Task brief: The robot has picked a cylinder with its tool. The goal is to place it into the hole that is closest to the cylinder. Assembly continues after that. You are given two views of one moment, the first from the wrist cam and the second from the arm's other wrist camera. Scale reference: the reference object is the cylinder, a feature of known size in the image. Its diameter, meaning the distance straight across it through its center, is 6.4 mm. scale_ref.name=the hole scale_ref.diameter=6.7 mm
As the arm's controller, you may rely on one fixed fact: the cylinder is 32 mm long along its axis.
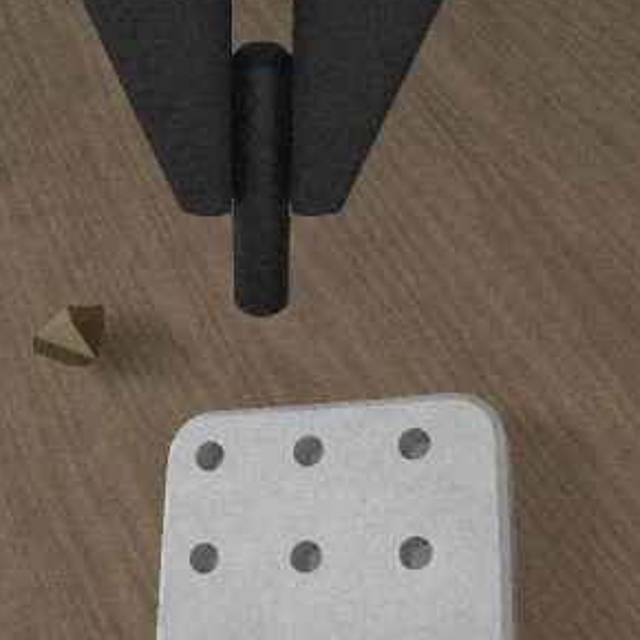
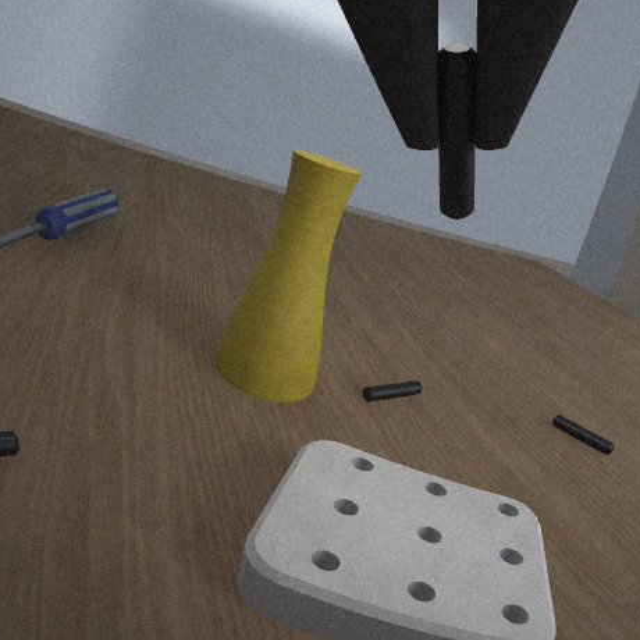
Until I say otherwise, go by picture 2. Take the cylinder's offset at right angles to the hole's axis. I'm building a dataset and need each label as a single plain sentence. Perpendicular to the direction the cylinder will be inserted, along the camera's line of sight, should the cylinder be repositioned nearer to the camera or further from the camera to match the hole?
It should be repositioned nearer to the camera.
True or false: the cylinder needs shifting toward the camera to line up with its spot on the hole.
True
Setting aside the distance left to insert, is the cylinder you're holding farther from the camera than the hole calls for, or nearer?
Farther
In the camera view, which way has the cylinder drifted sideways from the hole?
To the right
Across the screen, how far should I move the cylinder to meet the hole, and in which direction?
1.9 mm to the left
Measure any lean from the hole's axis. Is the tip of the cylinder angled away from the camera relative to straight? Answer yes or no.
yes
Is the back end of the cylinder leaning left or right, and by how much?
Left, 16°
